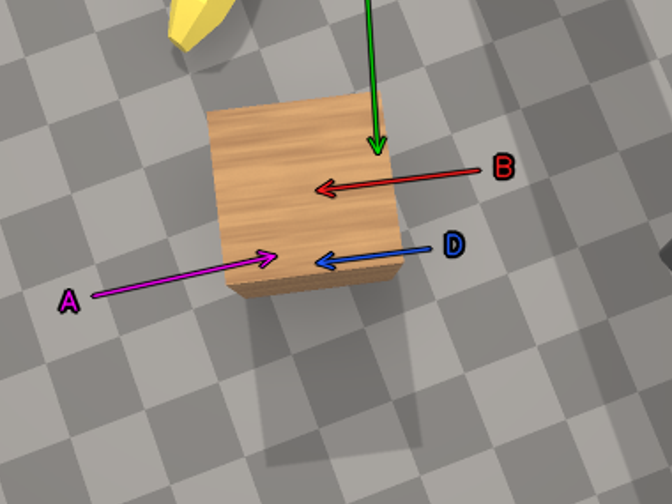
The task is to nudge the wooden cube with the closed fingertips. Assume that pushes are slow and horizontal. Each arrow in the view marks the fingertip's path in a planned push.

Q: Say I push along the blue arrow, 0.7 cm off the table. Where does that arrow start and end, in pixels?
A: From [429, 248] to [318, 262]

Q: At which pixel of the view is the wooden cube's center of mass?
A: [307, 203]

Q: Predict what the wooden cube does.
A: It slides, and turns clockwise by about 20° (seen from above).
